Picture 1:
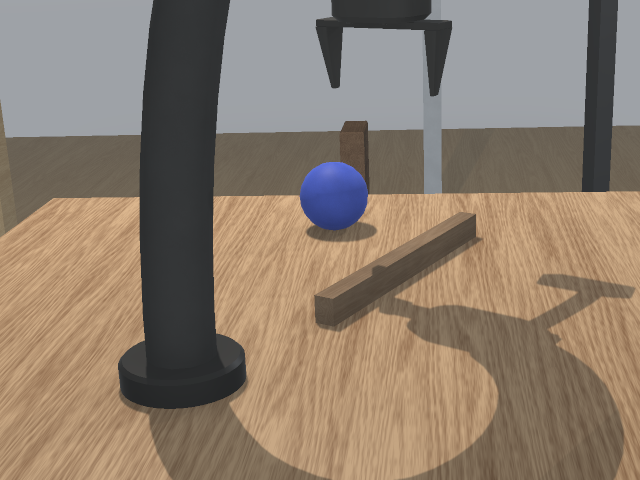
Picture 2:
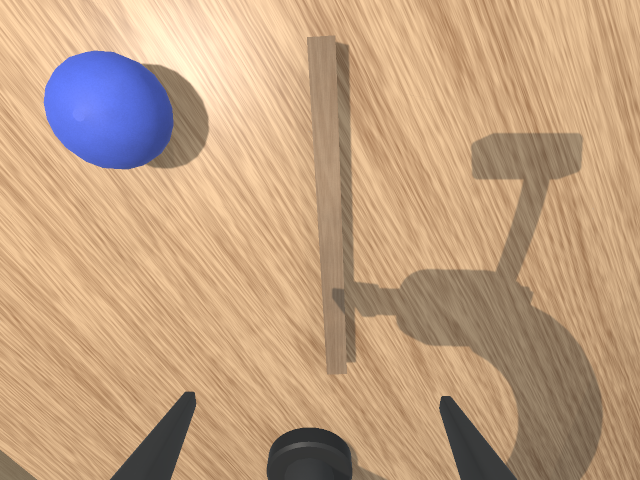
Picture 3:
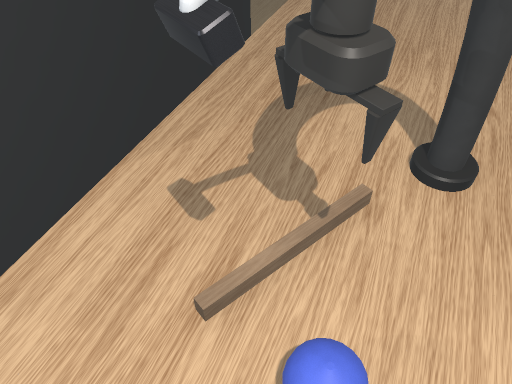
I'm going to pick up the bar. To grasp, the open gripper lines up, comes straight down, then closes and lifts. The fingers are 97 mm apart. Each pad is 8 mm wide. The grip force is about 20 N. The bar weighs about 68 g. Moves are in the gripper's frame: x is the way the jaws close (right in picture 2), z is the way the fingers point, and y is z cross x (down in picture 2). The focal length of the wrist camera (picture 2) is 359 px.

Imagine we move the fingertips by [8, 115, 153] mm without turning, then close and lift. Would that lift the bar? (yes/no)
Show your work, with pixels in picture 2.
Open fingertips: [273, 367] and [380, 369]
Their height above the table: 16 mm
Way in: clear.
The fingers overlap it by 7 mm from their tips.
Width at the pads: 17 mm
Once gripped, the pads press on it head-on.
Weight: about 68 g
Center of mass: [330, 229], 132 mm horizontally from the middle of where it's gripped
The pads can hold that.
Answer: yes
